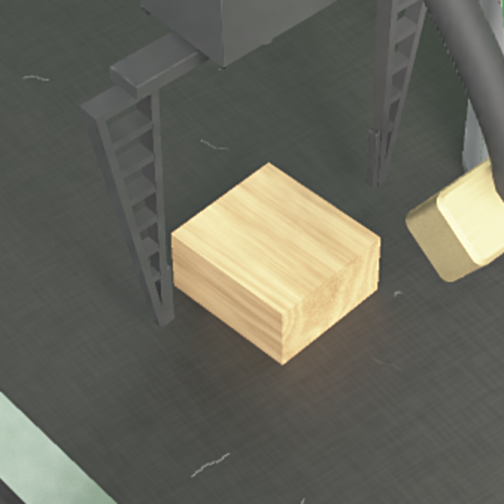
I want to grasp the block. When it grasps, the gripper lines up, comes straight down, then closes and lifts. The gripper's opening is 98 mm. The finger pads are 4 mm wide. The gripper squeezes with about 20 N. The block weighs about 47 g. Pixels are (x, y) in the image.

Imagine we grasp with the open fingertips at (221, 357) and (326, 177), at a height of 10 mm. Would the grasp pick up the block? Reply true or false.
true
